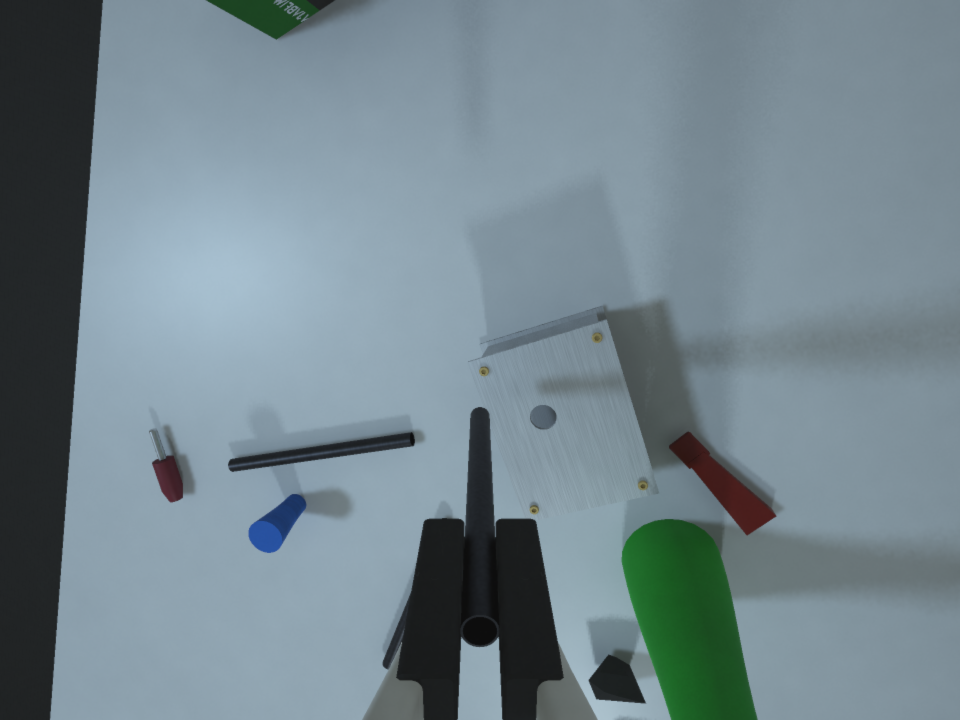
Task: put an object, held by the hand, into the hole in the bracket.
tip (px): [479, 416]
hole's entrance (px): [543, 417]
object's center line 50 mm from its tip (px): [479, 483]
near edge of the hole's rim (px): [546, 405]
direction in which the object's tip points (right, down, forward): [0.00, -0.27, 0.96]
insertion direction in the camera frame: [0.16, -0.27, 0.95]
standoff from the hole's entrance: 27.7 mm
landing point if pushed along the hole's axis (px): [490, 391]
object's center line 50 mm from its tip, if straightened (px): [450, 483]
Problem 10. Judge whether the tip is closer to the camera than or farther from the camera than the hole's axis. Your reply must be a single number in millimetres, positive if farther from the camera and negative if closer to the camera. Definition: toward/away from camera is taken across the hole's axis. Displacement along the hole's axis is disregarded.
-4.7
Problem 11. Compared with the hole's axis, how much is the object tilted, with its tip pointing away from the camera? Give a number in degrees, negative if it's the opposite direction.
+2.5
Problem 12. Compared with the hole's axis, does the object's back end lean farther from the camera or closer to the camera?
closer
